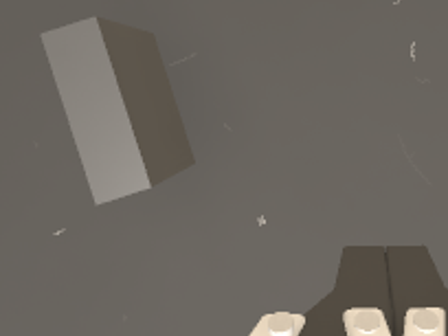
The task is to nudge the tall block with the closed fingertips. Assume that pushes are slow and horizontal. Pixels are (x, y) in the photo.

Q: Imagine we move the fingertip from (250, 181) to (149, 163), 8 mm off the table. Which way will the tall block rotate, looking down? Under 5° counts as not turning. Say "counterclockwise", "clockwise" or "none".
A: clockwise
